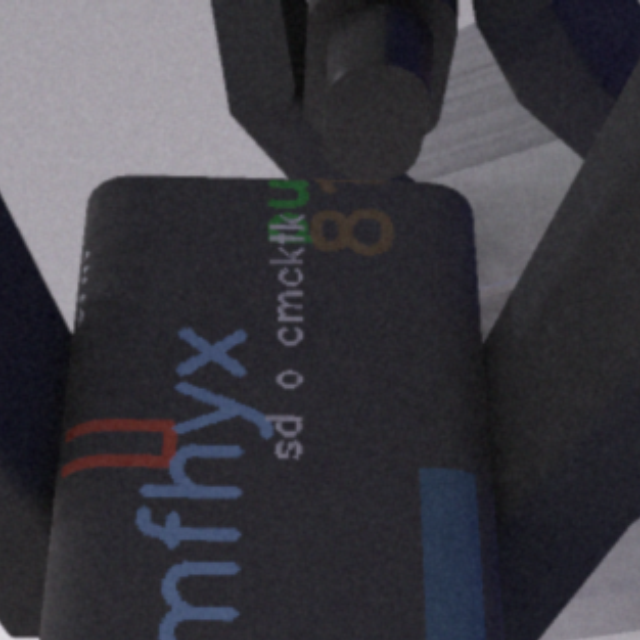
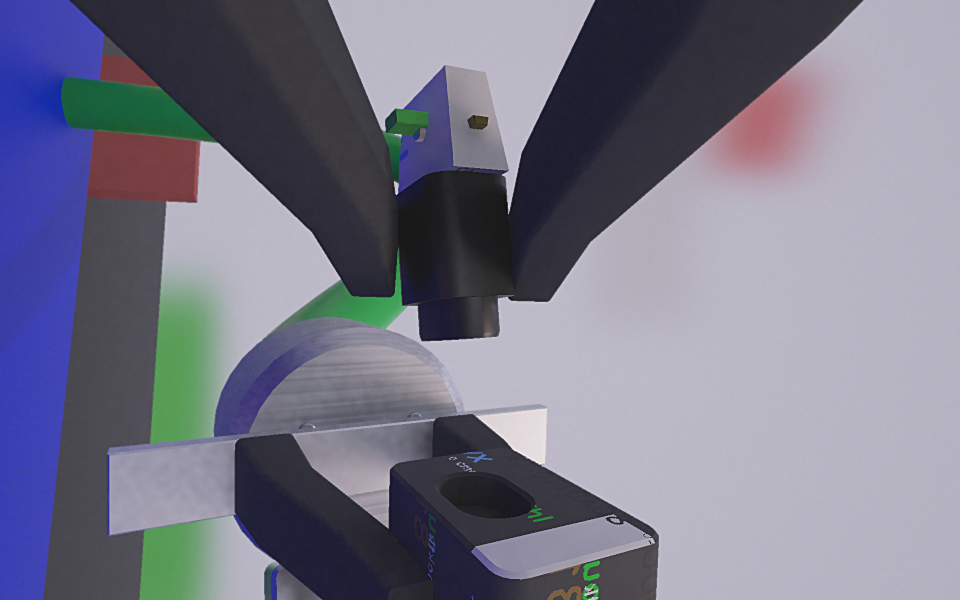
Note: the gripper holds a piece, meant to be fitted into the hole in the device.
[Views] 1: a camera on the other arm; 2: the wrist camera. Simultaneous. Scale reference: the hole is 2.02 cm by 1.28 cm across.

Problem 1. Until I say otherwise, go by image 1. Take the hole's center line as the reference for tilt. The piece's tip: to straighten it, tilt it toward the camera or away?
Toward, by 8°.
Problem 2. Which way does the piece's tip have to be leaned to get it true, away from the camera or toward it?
Toward
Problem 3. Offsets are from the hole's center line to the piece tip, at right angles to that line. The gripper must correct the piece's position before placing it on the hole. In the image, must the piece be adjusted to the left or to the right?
To the left
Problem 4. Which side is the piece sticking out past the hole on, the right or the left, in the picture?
right
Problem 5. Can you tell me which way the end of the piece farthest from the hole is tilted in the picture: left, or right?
Right
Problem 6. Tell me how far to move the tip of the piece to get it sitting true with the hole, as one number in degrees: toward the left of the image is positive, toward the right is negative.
-3°
